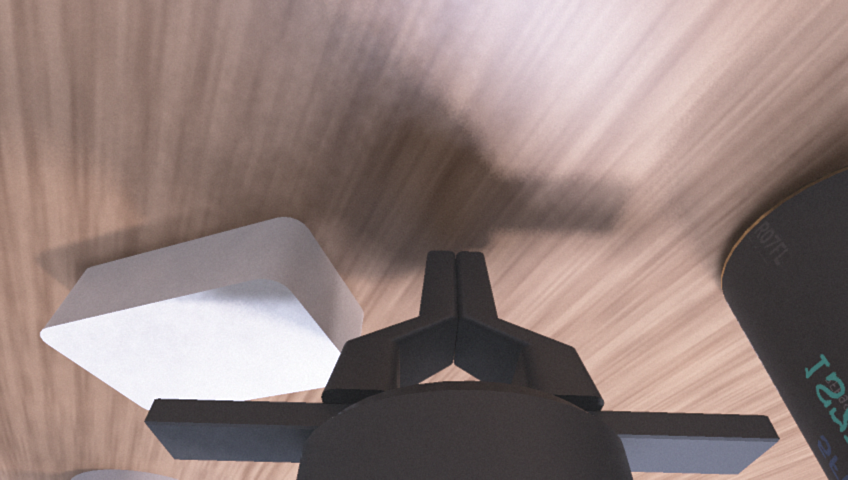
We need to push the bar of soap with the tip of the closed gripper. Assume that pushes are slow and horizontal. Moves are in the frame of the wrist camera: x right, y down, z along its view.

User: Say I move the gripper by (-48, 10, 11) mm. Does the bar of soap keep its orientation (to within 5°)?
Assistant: Yes.

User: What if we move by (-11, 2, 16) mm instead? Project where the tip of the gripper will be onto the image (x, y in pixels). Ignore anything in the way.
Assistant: (417, 280)

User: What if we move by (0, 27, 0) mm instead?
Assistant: (453, 370)

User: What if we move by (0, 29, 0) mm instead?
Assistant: (453, 374)
